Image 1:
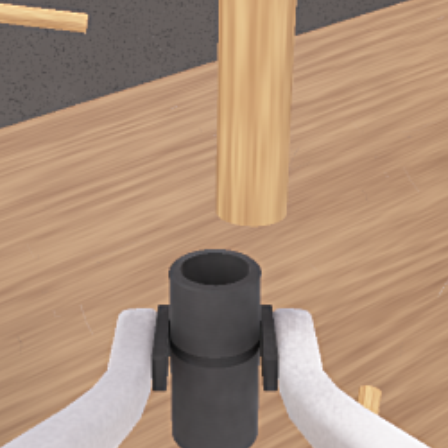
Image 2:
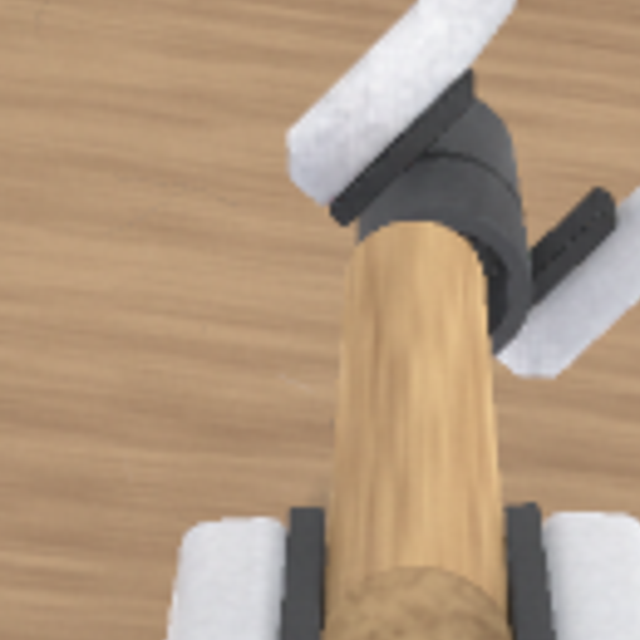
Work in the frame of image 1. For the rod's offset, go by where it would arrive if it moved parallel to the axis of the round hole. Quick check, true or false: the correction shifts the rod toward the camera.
False

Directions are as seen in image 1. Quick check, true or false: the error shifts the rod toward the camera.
True

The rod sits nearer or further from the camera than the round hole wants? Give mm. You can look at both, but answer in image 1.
Nearer, 1.9 mm.

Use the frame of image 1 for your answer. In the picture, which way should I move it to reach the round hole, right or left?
left

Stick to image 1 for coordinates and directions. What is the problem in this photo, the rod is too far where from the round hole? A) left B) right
B

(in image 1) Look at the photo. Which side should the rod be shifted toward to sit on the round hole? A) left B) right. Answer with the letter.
A
